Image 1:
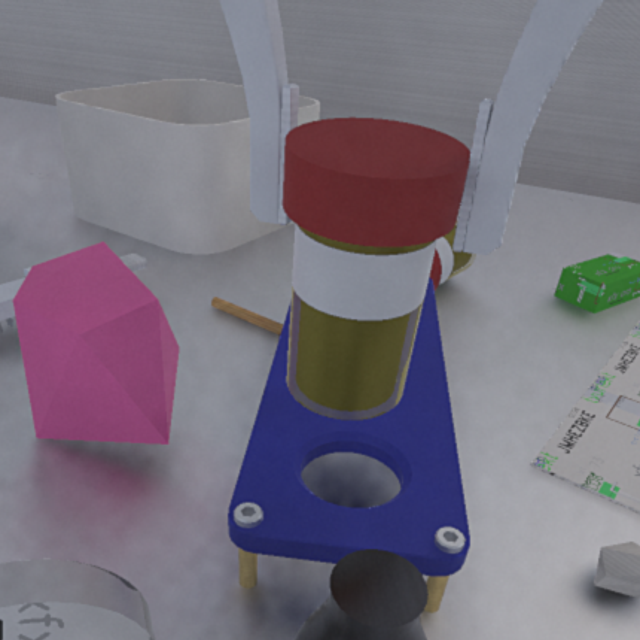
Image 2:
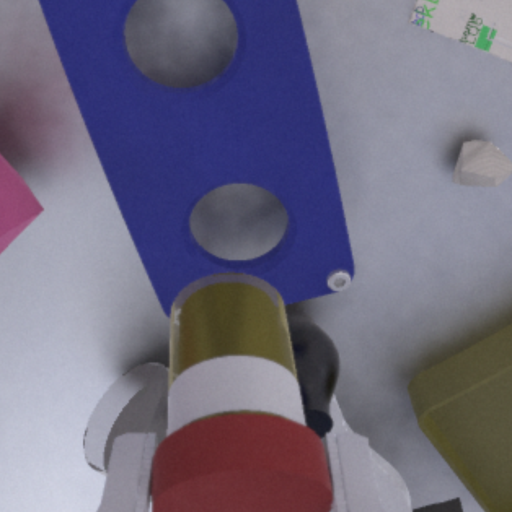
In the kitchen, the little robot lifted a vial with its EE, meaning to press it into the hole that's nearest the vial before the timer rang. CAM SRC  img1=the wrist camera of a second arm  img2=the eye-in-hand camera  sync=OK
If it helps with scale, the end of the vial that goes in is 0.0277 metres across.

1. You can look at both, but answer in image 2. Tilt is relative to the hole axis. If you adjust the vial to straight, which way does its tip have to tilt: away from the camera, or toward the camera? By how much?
Away from the camera, 4.6 degrees
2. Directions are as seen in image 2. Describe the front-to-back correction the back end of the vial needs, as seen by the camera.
Leaning toward the camera
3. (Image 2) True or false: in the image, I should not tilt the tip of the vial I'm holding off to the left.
True
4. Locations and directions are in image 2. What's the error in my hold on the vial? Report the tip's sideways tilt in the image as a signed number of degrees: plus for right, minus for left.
-2.1°
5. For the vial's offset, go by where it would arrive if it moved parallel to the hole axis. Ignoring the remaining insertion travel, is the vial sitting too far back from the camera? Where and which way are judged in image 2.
Yes.
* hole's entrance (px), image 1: [352, 466]
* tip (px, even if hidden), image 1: [344, 385]
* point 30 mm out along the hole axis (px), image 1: [366, 371]
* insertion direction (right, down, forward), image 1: [-0.05, 0.79, 0.62]
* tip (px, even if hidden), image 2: [227, 312]
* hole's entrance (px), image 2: [239, 231]
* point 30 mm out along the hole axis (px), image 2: [242, 299]
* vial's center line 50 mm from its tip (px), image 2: [241, 495]
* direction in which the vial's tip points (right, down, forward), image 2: [-0.07, -0.55, 0.83]
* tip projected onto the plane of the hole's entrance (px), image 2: [226, 248]
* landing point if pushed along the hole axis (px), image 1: [333, 475]
